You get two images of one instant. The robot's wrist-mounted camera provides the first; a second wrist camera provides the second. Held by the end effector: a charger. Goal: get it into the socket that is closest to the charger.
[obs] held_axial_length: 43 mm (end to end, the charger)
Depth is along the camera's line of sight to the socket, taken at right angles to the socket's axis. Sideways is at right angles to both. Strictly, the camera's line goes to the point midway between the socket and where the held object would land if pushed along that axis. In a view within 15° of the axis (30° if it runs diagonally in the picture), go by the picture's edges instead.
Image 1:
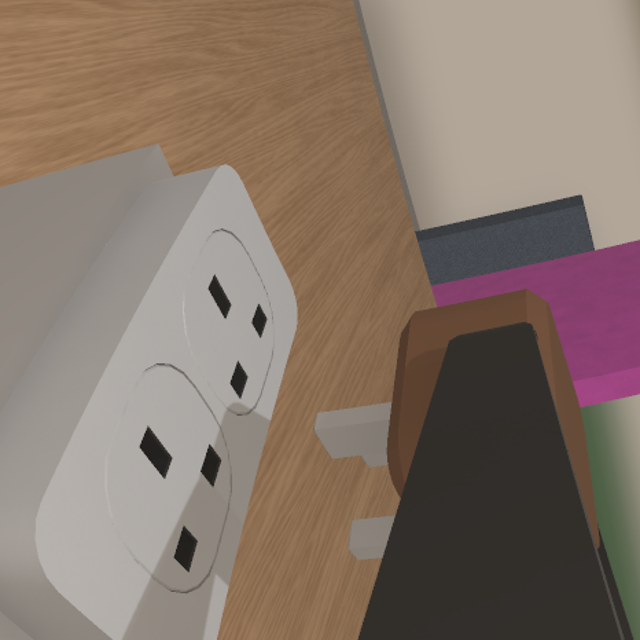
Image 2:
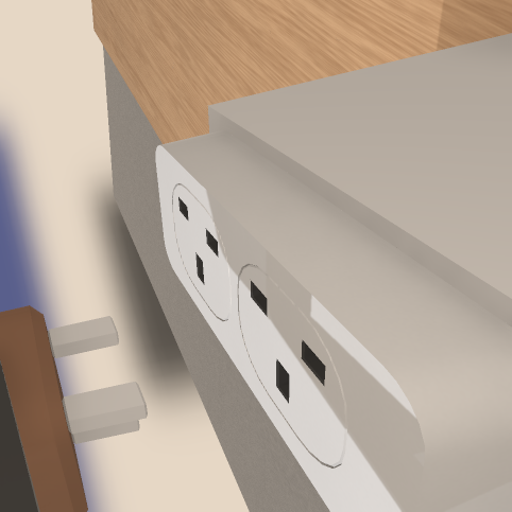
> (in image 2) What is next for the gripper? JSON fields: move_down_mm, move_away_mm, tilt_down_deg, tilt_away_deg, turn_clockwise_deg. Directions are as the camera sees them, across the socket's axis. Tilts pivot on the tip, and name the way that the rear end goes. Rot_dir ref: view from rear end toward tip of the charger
{"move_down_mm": 0.0, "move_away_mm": 0.0, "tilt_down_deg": 0, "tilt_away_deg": 0, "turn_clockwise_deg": 0}
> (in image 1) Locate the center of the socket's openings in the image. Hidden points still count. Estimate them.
[175, 477]
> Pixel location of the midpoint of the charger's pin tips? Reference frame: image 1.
[339, 462]
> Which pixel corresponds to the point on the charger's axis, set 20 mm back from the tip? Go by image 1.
[444, 447]
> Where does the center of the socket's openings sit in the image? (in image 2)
[283, 358]
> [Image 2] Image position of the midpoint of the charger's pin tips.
[132, 390]
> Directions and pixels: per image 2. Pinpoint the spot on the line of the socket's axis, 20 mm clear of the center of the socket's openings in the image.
[199, 376]
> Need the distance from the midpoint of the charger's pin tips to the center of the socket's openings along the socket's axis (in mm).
36
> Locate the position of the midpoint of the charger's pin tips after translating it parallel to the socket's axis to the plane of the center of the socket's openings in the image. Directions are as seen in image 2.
[283, 358]
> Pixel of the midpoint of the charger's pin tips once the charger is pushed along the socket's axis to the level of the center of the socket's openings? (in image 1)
[175, 477]
